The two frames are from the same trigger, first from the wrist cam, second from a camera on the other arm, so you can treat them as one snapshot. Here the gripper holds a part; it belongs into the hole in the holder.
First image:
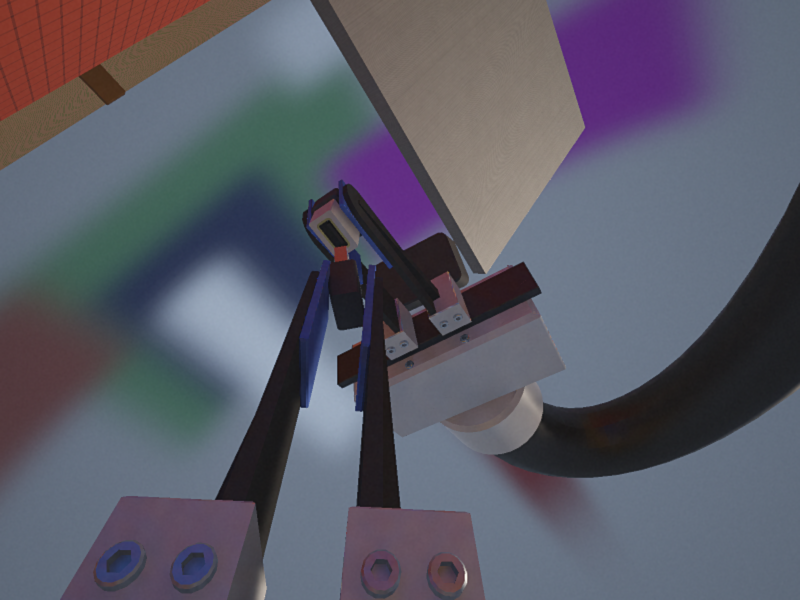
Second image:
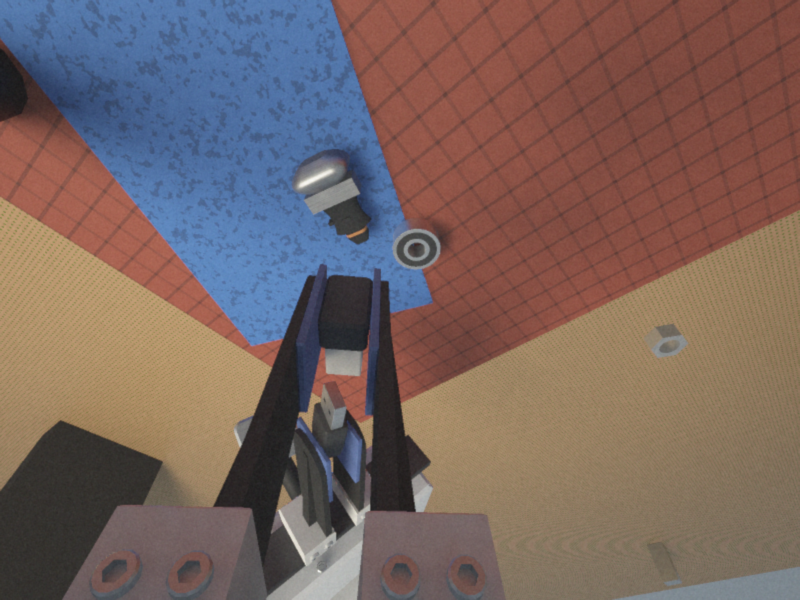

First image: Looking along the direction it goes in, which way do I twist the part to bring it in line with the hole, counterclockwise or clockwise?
Twist it 27.1° counterclockwise.
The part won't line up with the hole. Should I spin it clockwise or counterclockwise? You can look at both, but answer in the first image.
Spin it 27.1° counterclockwise.
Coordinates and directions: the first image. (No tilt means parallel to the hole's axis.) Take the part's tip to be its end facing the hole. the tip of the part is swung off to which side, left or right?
left
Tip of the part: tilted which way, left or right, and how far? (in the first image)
8.2° to the left
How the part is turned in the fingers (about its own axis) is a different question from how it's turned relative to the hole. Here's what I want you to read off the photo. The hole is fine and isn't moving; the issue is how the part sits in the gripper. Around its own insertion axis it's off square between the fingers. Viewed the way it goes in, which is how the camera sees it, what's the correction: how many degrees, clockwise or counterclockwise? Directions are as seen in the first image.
12.8 degrees clockwise
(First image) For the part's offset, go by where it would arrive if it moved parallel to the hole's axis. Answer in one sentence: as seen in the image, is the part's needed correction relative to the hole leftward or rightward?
Its needed correction is leftward.
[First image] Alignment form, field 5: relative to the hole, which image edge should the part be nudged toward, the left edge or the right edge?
Left edge
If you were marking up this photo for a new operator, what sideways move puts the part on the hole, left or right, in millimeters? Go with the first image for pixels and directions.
Left, 5.7 mm
